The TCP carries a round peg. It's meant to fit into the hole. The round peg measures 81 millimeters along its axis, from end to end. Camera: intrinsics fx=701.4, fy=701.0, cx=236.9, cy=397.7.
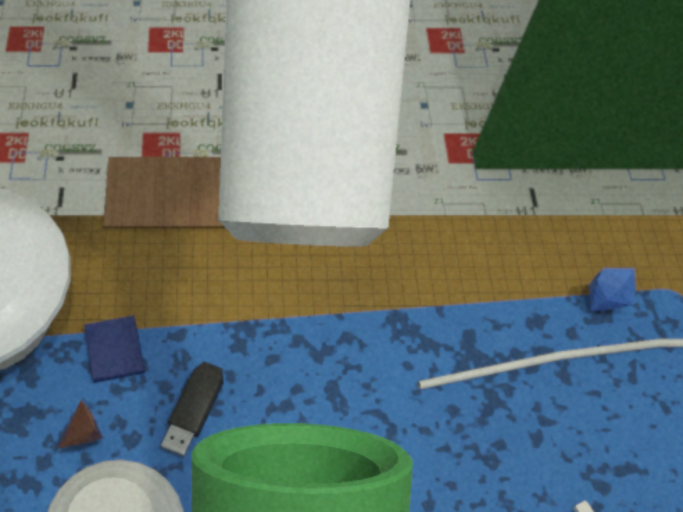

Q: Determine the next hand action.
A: Swing the round peg's back end 2° to the left, pivoting on its tip. Shift the round peg 1 mm to the right and 2 mm further from the camera. Then slide it straight in.
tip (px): [301, 241]
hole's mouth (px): [300, 450]
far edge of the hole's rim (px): [301, 429]
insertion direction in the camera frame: [-0.01, 0.97, 0.23]
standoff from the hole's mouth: 22 mm
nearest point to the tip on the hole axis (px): [307, 241]
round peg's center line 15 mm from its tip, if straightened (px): [306, 79]
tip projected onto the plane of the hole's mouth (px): [294, 455]
